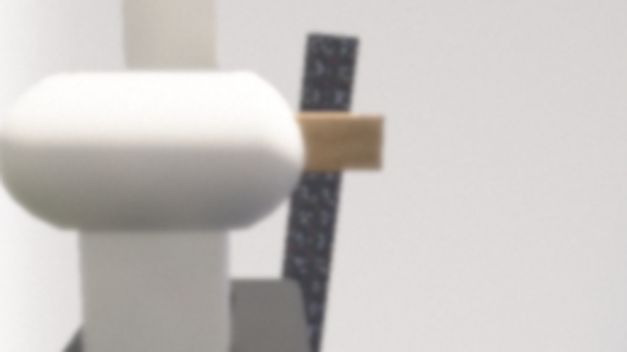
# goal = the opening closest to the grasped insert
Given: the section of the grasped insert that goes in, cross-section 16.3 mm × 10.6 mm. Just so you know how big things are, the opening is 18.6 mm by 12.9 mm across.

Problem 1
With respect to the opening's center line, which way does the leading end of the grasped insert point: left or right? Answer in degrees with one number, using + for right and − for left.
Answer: 0

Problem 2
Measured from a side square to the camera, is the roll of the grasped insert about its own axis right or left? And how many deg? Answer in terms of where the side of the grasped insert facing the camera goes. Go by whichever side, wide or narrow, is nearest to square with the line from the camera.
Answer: Left, 4 degrees
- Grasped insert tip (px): (174, 68)
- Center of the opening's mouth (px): (183, 305)
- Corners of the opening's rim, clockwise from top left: (140, 292), (234, 292), (230, 318), (127, 318)
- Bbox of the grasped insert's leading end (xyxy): [126, 68, 218, 69]
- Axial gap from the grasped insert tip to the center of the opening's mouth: 28.2 mm
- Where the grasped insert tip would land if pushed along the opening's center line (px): (179, 306)
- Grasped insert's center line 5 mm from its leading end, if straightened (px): (173, 22)
